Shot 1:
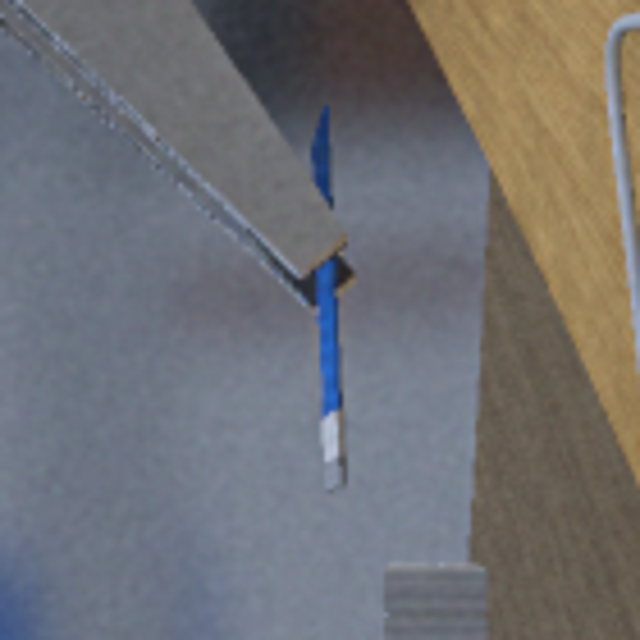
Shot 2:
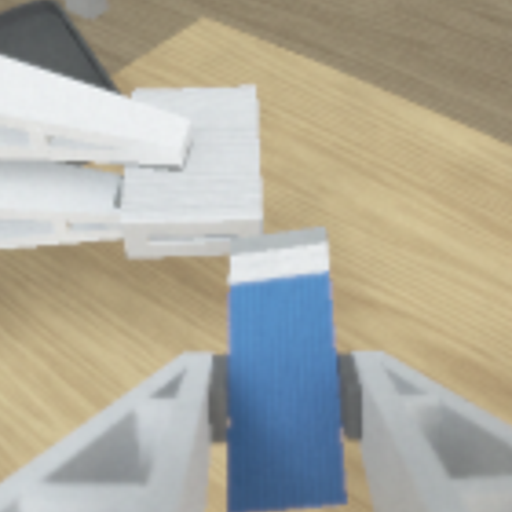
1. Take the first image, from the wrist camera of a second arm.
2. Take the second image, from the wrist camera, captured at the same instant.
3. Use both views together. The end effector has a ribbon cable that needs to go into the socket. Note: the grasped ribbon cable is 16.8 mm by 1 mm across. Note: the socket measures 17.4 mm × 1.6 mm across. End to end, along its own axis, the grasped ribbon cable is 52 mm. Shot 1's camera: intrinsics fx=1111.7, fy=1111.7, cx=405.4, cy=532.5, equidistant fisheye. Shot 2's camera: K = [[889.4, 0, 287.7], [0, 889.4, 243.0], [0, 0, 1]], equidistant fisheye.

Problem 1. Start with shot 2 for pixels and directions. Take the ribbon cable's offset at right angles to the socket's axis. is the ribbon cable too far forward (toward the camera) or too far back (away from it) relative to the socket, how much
too far forward, 13 mm
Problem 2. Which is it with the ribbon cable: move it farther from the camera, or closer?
Move it farther from the camera, 13 mm.
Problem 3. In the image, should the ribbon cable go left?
Yes
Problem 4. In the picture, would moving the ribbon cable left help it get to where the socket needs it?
Yes
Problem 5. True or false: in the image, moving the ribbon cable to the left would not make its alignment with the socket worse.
True
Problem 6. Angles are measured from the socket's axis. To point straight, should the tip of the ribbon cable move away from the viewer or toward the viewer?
toward
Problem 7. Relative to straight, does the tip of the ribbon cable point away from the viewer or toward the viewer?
away
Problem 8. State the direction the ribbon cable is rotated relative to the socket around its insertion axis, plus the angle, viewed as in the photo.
counterclockwise, 11°
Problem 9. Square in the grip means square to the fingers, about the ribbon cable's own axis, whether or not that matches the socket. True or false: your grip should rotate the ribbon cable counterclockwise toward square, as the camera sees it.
False
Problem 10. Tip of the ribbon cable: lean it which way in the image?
Left
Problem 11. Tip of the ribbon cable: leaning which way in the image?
Right
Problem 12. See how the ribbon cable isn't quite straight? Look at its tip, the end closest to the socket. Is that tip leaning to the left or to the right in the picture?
Right
